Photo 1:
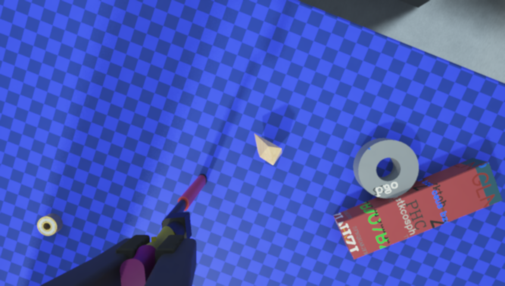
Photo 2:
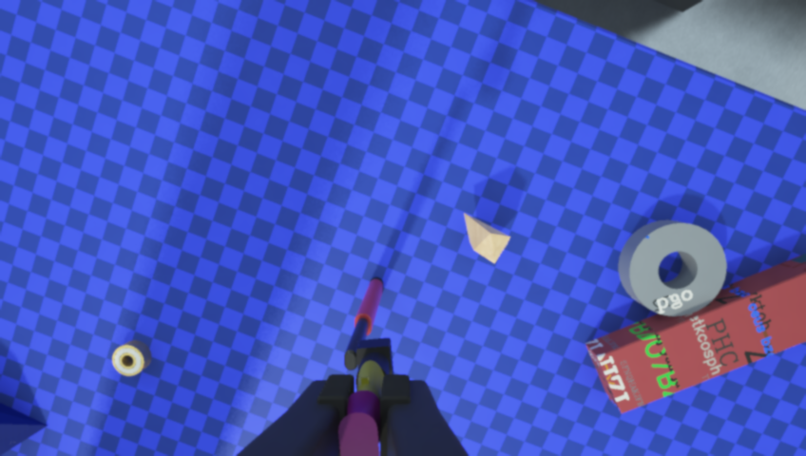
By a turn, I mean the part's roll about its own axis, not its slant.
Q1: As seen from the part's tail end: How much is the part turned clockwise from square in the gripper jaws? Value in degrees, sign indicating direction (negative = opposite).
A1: -5.3

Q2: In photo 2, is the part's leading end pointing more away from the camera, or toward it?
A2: Away
